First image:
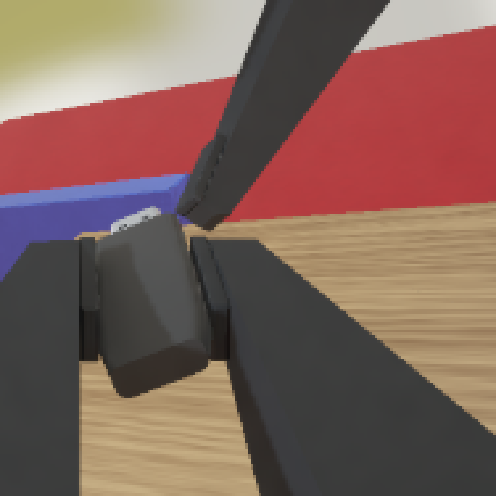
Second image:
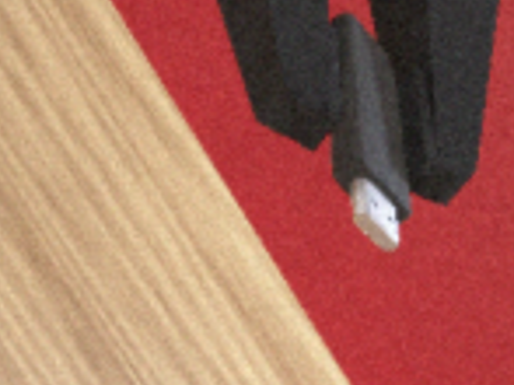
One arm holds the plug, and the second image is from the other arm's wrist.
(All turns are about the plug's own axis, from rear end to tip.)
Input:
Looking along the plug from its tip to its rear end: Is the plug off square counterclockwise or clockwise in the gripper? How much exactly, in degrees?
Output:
Clockwise, 22.8°

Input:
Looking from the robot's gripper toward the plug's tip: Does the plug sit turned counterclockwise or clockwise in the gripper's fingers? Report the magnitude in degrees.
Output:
Counterclockwise, 22.8°

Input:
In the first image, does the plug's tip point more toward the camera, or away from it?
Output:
Away
